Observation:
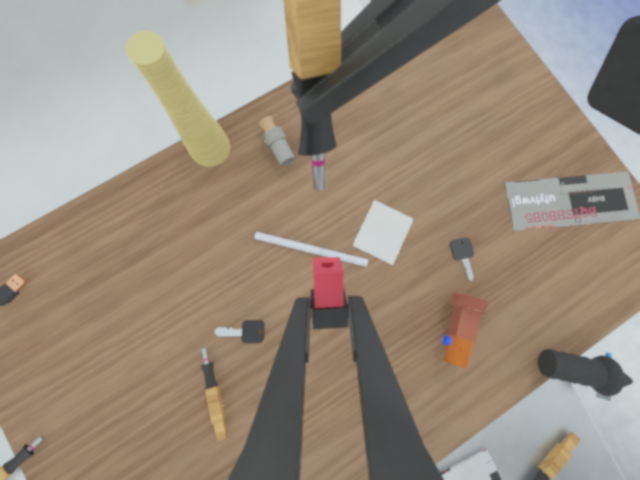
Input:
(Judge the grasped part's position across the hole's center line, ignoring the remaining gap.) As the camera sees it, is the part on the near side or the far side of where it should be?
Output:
the far side
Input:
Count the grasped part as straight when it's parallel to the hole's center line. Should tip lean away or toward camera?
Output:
toward
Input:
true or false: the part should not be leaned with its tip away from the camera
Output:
true
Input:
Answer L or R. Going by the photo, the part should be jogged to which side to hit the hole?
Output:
R
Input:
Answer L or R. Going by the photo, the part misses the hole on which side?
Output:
L
